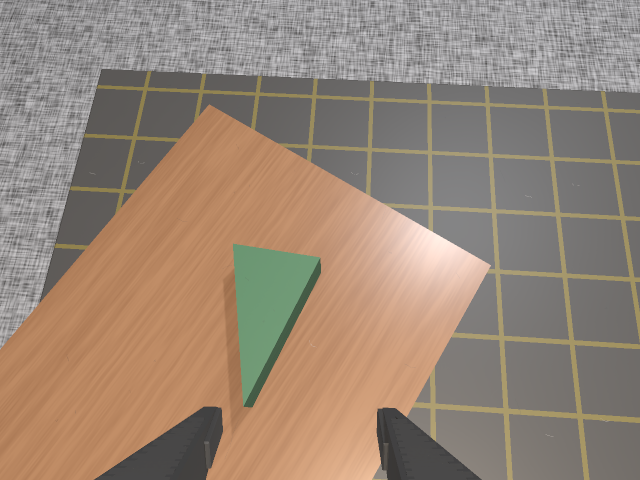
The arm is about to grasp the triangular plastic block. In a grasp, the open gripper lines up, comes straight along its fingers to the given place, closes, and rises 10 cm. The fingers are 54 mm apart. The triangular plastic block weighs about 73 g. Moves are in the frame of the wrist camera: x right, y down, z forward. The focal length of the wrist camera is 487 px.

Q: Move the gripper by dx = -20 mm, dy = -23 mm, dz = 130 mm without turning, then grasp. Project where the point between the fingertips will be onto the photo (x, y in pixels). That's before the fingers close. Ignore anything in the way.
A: (275, 304)

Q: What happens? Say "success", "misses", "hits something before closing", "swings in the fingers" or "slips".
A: success

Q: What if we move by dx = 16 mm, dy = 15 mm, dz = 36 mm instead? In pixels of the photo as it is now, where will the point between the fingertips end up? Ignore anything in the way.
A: (340, 424)

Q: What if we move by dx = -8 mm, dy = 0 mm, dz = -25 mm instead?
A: (269, 451)
